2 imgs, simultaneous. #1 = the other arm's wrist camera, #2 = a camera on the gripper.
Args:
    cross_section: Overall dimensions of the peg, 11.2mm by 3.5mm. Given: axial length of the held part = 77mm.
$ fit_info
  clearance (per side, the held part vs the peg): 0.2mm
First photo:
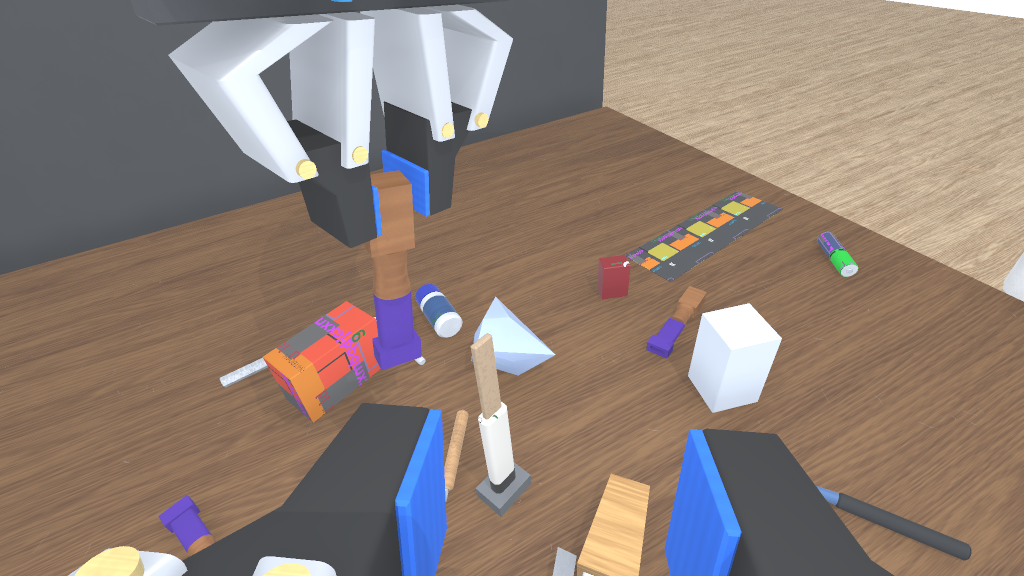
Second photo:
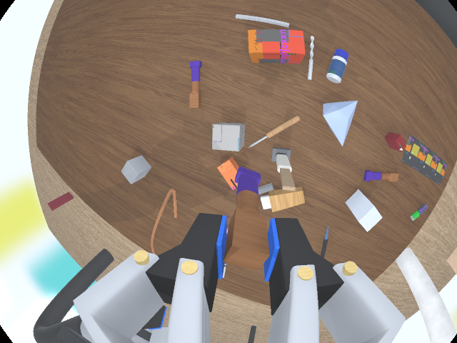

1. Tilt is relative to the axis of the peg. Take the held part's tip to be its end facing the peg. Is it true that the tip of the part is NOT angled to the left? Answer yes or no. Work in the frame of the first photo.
no

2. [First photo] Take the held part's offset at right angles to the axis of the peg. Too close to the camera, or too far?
Too close.

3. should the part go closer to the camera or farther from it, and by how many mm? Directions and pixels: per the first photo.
farther from the camera, 8.1 mm

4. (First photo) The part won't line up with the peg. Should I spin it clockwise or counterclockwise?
Spin it 18° counterclockwise.

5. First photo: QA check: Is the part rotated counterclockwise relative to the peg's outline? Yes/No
No

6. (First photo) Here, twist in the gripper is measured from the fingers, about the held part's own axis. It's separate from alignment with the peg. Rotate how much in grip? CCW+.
+18°

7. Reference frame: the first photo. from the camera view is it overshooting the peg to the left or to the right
to the left
